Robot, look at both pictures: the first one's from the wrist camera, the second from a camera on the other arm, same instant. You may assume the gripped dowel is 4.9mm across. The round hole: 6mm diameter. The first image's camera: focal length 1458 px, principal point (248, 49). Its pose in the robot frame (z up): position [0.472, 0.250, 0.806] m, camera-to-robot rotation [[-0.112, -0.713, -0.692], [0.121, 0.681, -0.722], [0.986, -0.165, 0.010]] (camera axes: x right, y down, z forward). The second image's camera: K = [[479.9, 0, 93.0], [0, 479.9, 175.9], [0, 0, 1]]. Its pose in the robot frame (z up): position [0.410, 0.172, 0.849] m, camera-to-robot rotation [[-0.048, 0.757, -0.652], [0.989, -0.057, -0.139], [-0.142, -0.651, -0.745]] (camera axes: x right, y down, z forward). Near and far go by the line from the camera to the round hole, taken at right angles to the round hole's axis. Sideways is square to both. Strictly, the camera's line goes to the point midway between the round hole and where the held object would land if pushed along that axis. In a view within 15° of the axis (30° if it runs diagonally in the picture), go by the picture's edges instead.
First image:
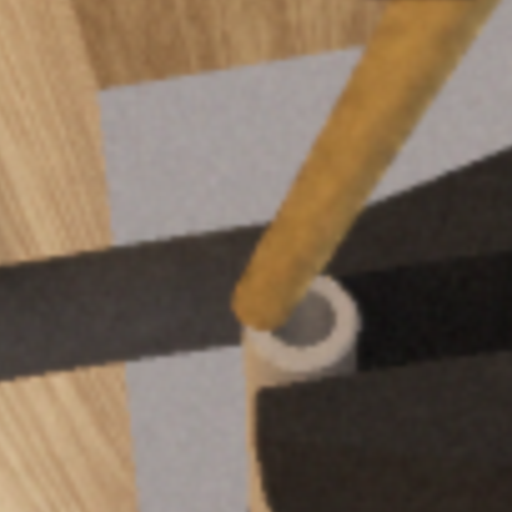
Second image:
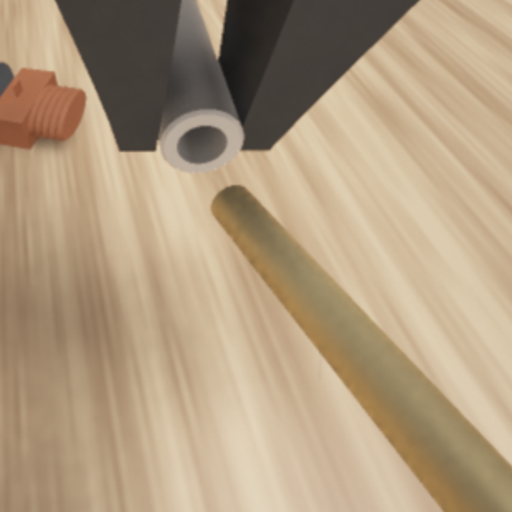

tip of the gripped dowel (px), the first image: (262, 302)
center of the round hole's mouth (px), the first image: (300, 317)
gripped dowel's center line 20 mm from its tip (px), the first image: (318, 208)
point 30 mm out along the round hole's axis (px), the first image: (305, 79)
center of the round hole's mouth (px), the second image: (201, 145)
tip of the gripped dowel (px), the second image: (230, 202)
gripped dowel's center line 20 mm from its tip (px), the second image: (351, 343)
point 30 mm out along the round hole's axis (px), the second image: (266, 408)
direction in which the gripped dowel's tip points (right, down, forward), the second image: [-0.24, -0.51, 0.83]
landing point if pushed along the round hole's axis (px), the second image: (220, 165)
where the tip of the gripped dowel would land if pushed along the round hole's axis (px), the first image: (263, 345)
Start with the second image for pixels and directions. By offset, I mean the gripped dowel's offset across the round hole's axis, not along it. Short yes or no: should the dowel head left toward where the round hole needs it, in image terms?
Yes
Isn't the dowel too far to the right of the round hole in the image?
Yes
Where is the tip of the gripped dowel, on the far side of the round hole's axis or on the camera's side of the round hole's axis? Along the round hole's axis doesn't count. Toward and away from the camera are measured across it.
far side
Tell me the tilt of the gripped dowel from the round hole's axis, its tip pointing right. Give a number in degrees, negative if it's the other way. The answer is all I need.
-17.6
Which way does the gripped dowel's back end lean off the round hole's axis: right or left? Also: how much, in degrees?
17.6° right
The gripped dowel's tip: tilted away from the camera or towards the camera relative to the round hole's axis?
away
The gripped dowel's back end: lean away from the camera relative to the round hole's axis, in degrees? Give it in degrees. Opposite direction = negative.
-6.4
